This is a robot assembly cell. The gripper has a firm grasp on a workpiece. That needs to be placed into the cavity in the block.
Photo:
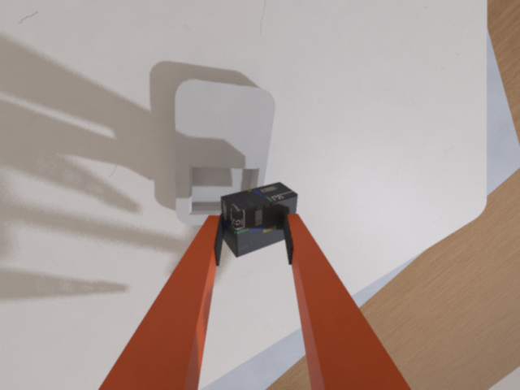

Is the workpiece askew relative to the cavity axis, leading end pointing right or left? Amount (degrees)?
Left, 13°
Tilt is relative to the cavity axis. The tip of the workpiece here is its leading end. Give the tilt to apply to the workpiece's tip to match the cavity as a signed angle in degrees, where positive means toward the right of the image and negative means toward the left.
+13°
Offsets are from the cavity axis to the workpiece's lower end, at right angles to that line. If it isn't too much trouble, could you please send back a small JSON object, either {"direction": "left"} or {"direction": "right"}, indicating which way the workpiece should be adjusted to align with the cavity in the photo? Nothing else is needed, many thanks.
{"direction": "left"}
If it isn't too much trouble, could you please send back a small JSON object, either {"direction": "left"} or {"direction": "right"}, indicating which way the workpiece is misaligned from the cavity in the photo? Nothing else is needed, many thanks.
{"direction": "right"}
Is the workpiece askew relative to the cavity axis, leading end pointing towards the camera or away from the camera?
Towards
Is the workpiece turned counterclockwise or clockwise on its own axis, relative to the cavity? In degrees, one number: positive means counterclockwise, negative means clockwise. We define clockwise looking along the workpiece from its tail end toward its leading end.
8
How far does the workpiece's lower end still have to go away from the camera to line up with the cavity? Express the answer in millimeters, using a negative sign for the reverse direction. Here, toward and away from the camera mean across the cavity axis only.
-8.2
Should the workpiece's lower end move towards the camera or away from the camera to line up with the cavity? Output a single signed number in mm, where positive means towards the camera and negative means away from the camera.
8.2
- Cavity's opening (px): (224, 191)
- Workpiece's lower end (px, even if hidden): (251, 209)
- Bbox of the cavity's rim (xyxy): [191, 168, 256, 212]
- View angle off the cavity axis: 27°
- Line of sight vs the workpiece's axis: 42°
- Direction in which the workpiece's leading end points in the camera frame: [-0.50, -0.42, 0.76]
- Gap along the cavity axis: 23.5 mm
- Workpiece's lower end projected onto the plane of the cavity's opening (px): (243, 194)
